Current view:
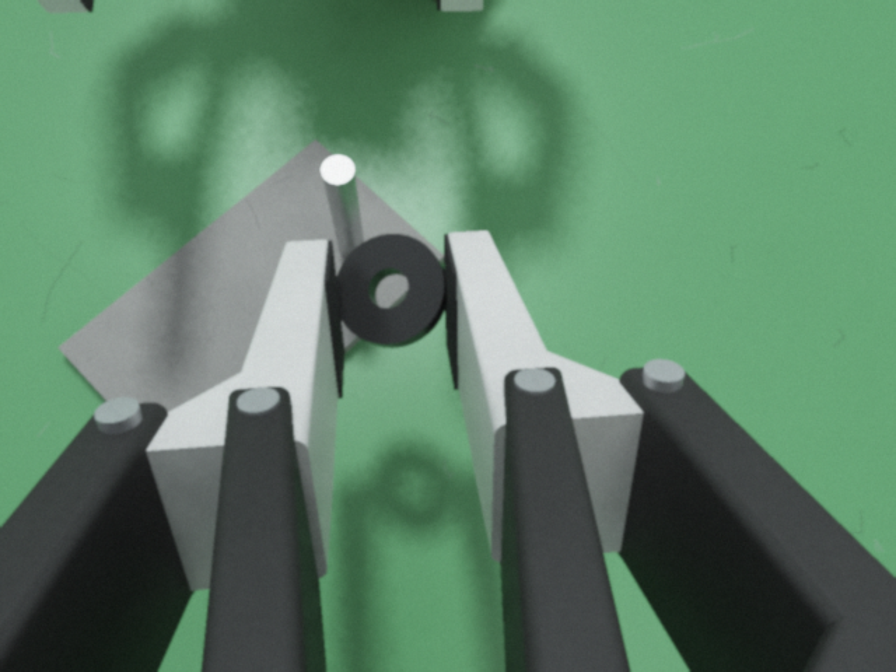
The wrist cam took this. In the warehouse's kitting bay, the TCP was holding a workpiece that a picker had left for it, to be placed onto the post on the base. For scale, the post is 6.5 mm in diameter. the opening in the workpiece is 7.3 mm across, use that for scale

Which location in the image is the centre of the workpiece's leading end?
(394, 293)
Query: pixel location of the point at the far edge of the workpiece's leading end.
(386, 242)
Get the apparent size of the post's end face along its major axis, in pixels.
33
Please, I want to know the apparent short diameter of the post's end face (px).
28
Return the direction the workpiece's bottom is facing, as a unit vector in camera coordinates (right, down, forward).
[0.21, 0.20, 0.96]
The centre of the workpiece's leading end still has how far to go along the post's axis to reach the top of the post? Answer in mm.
5 mm
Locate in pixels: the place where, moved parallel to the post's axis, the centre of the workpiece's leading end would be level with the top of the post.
(395, 303)
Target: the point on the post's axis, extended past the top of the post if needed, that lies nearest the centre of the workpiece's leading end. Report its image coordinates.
(335, 156)
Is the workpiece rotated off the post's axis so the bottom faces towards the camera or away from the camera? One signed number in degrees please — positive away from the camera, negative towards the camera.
+4.4
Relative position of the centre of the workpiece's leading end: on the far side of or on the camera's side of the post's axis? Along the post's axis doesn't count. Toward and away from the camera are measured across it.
camera's side
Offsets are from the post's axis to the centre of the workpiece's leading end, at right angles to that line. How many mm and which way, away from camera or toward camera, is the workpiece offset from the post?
30 mm toward the camera.
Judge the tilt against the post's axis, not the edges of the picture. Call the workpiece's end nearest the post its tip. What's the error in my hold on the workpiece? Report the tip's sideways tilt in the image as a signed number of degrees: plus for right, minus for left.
16.1°
